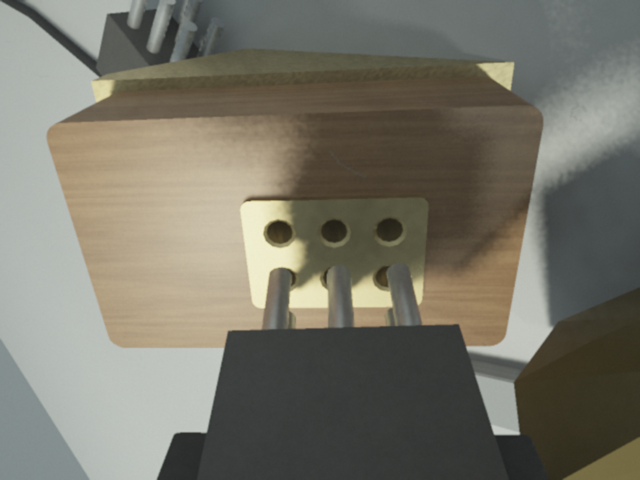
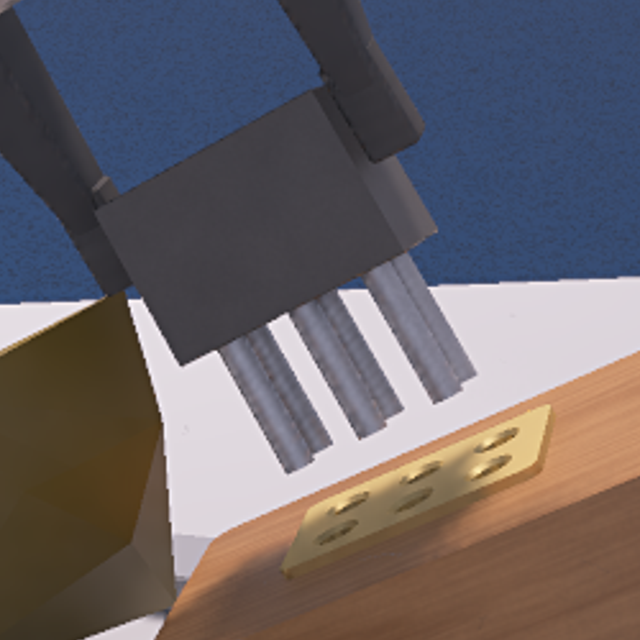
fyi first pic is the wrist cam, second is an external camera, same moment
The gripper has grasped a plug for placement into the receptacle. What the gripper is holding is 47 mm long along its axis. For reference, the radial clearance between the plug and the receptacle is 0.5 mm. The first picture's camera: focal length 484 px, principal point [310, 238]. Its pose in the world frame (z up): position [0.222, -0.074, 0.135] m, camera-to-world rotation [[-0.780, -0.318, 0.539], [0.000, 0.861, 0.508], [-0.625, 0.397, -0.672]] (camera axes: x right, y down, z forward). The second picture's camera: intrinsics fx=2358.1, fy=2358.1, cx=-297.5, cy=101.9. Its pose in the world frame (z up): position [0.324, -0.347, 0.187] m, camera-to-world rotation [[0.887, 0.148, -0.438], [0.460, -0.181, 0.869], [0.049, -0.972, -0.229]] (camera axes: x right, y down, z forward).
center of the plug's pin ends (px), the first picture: [339, 296]
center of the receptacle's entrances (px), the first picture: [334, 256]
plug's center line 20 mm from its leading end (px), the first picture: [343, 373]
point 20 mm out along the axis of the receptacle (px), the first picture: [334, 311]
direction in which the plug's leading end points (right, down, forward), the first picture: [0.02, -0.58, 0.81]
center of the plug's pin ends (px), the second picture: [382, 424]
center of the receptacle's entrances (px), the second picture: [415, 486]
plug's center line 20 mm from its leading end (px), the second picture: [313, 302]
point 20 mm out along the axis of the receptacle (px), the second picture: [345, 365]
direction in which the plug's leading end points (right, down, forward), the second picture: [0.46, 0.87, -0.17]
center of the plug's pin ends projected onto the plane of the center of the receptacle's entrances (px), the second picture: [414, 479]
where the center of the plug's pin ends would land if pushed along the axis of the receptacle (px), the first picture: [339, 272]
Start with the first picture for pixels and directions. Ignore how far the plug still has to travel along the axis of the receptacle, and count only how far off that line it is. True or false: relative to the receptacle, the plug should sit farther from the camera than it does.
False
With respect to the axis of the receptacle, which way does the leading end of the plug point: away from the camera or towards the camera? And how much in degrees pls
7° towards
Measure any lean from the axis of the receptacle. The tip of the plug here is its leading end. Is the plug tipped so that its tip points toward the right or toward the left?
Its tip points toward the left.
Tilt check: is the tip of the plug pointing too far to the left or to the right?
left
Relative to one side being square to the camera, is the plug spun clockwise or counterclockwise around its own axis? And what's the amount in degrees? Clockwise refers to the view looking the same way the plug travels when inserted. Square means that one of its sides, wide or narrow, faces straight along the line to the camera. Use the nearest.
1° clockwise
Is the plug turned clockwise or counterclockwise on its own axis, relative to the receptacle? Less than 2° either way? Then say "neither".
neither
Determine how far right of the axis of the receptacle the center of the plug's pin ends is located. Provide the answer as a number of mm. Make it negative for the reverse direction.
1.0
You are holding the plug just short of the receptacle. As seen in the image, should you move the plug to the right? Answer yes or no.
No
